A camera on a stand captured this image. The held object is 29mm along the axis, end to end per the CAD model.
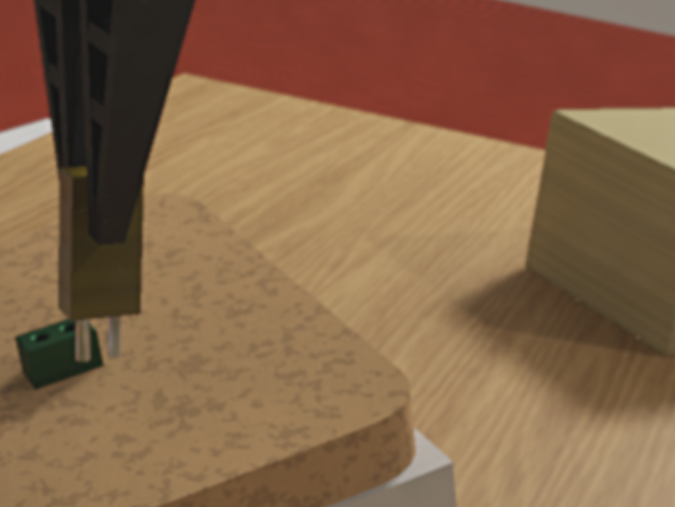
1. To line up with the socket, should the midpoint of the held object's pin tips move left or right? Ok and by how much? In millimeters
Left, 5.8 mm

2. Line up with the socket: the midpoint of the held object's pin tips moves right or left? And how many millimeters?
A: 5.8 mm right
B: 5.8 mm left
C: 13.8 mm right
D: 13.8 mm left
B

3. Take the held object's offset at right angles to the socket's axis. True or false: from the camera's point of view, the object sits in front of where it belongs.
True

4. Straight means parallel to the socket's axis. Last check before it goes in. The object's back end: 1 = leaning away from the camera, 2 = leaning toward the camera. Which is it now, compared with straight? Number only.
1

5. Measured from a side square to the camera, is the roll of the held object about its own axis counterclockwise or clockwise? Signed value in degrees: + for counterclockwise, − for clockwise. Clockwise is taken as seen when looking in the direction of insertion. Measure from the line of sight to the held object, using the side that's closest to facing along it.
20

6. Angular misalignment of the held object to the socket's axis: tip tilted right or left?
Left

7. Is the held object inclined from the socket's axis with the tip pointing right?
No
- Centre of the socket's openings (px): (55, 332)
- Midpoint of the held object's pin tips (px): (98, 357)
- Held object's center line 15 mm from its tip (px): (100, 262)
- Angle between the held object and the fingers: 6 degrees
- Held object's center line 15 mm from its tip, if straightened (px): (80, 270)
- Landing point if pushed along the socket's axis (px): (105, 390)
